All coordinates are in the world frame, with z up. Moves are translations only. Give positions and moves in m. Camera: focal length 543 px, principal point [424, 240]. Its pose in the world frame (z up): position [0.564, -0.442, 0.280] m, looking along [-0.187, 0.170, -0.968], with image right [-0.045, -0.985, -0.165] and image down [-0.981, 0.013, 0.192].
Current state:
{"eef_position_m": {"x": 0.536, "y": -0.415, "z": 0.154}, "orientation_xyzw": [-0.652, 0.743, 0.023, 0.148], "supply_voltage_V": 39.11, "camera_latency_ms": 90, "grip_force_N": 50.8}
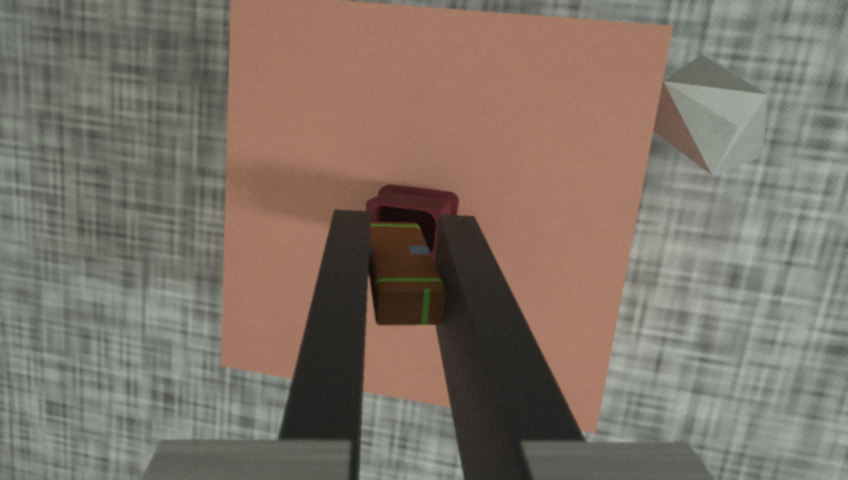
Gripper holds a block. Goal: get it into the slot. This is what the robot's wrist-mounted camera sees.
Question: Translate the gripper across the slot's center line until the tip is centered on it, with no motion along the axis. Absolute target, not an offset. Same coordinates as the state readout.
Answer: {"x": 0.535, "y": -0.415, "z": 0.154}
